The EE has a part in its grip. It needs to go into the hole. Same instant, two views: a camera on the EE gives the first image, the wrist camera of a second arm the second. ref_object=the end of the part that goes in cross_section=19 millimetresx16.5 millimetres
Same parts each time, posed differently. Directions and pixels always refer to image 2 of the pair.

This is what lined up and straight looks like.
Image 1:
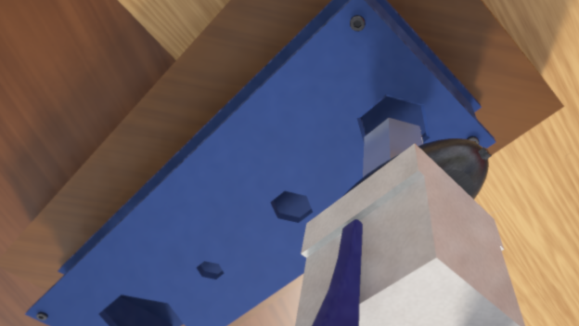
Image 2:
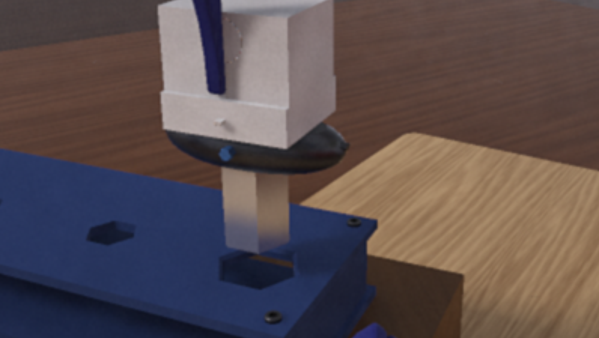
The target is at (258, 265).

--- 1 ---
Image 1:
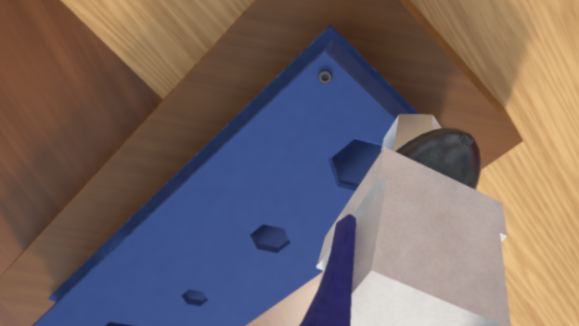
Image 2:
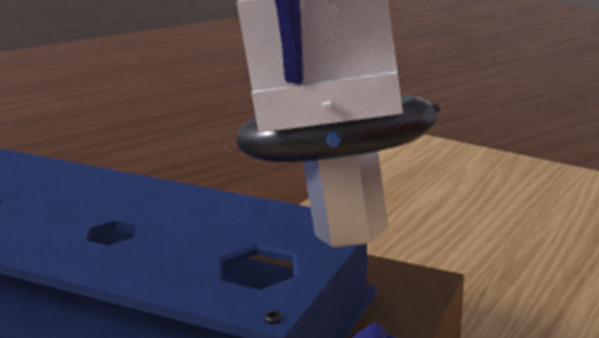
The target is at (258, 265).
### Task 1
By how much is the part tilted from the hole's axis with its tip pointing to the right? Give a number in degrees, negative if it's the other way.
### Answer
8
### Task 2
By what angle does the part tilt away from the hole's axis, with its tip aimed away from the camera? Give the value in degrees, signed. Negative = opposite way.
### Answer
-6
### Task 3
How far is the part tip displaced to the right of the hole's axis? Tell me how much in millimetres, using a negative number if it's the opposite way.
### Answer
24.7

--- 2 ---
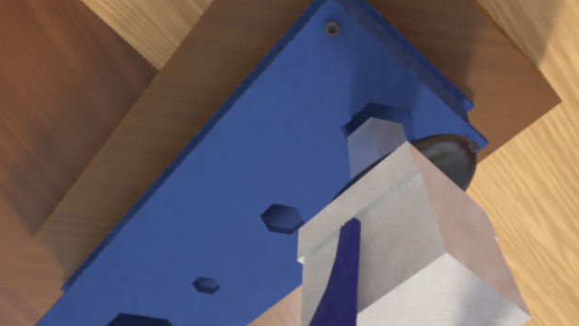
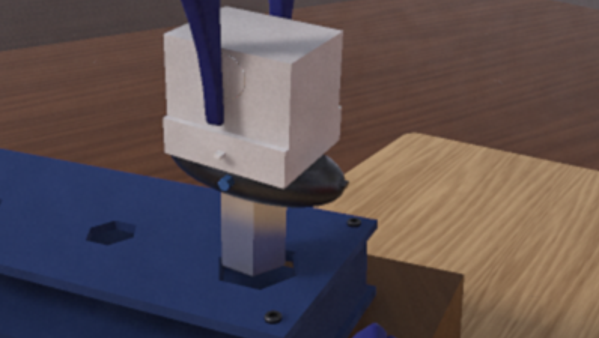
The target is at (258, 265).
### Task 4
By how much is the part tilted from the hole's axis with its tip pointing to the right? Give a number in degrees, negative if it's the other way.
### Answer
-2
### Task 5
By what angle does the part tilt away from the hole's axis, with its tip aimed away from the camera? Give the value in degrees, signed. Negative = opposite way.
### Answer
6
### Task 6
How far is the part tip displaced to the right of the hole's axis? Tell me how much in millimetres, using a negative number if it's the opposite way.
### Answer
-1.1

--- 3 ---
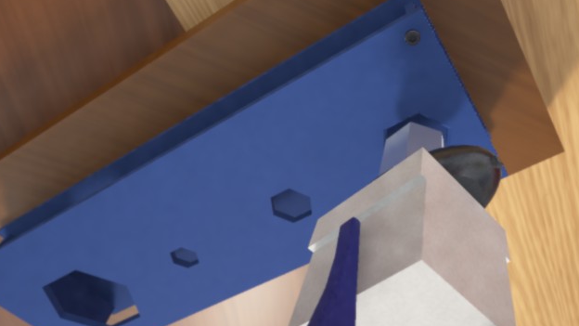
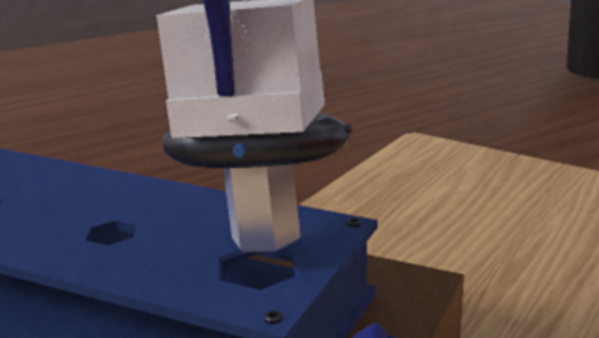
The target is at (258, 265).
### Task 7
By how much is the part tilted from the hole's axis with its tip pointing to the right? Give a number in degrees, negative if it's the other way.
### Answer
4
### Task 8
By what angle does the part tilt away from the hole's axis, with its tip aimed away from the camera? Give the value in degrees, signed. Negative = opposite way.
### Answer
-8
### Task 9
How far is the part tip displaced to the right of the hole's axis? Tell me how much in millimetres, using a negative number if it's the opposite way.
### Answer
2.3

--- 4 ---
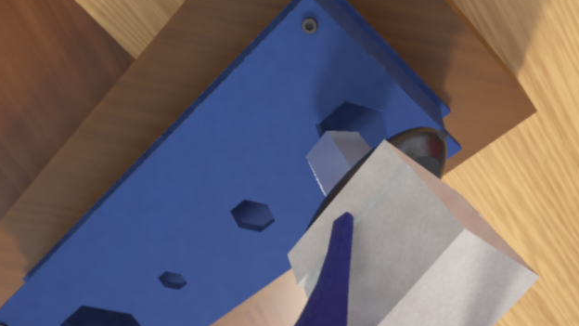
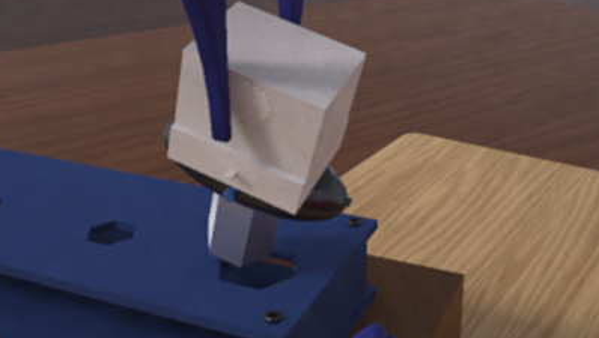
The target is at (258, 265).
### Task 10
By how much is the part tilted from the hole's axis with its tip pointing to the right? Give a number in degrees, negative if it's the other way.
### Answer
-10
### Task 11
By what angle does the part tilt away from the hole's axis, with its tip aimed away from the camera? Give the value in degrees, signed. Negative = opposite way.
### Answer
20
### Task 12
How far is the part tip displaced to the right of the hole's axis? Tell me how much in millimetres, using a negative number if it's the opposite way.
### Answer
-5.0

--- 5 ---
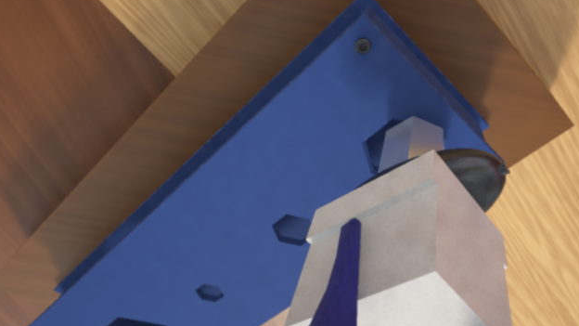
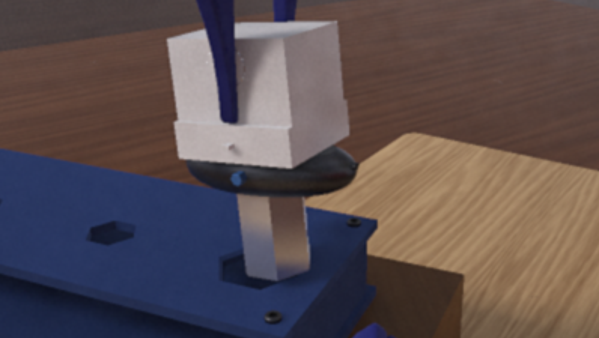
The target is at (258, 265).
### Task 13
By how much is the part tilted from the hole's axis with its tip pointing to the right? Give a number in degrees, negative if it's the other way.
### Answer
4
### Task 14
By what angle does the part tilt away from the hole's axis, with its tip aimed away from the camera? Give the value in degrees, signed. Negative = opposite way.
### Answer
-6
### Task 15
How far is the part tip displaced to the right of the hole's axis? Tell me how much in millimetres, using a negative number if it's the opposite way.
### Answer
5.5
